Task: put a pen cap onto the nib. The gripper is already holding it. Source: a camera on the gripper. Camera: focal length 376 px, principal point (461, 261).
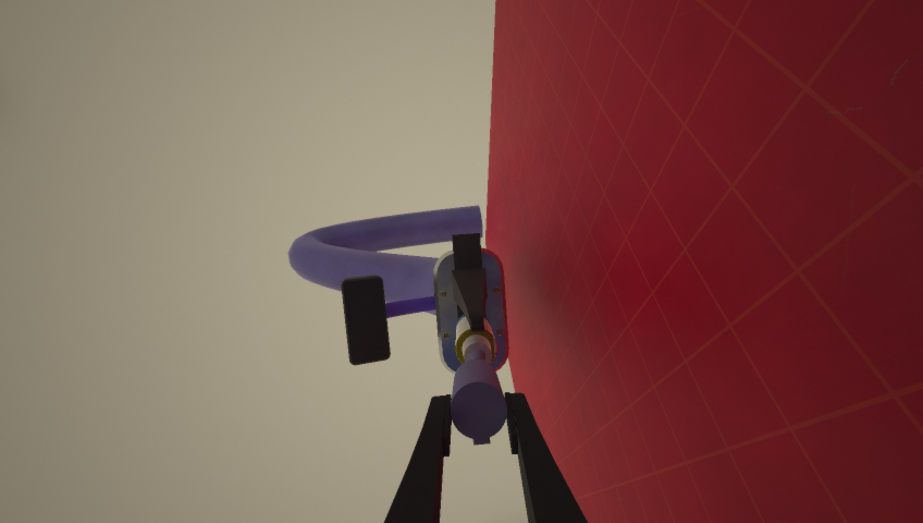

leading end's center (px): (476, 381)
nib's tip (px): (478, 362)
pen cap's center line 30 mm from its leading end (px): (478, 406)
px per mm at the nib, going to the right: 2.2
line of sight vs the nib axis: 17.1°
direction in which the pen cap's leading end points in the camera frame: [0.01, 0.04, 1.00]
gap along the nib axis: 14 mm
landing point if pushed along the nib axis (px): (474, 370)
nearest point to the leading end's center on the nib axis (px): (480, 372)
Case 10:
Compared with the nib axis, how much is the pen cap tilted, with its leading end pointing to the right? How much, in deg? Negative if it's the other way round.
0.4
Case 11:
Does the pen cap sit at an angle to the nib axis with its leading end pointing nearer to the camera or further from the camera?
further
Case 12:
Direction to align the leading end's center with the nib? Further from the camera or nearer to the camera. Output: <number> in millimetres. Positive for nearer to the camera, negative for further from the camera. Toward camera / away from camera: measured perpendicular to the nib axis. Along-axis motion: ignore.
3
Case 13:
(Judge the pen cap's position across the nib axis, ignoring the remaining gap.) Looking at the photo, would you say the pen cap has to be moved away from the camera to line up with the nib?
No
